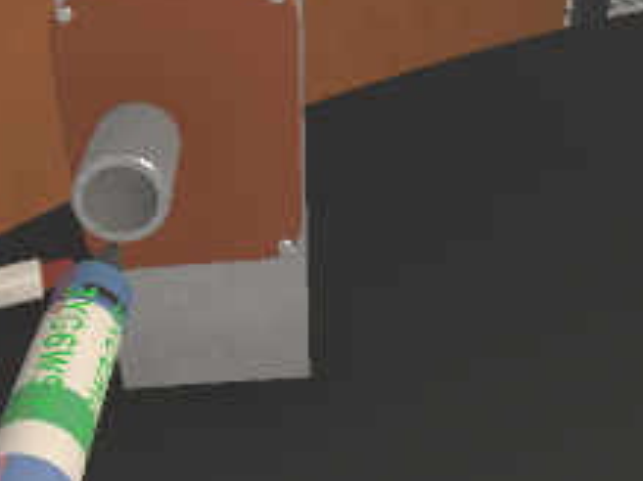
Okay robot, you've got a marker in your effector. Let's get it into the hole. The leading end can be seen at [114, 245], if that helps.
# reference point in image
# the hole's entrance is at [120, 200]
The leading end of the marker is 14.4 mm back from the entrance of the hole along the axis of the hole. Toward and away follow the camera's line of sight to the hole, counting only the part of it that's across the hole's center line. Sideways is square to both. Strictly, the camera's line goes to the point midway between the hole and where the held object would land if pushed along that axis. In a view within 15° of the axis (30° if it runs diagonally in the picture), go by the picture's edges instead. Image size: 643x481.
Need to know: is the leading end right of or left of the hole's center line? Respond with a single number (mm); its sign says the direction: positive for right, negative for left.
1
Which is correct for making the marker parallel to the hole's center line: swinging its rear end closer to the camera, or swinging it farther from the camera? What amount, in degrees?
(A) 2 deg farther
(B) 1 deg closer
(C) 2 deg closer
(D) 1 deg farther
C
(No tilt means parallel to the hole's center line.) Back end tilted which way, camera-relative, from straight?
Away from the camera.
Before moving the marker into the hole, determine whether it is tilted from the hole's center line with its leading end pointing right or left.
Right
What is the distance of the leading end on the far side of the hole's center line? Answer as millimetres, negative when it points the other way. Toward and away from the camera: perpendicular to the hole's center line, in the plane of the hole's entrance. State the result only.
4
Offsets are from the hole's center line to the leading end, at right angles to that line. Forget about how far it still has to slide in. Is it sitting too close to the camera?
No
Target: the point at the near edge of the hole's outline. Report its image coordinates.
[129, 167]
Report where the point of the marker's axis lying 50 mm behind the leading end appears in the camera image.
[62, 383]
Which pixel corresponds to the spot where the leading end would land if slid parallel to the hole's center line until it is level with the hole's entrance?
[121, 215]
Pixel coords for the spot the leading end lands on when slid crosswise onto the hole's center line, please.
[112, 228]
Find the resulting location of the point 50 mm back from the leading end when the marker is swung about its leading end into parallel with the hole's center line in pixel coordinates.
[82, 381]
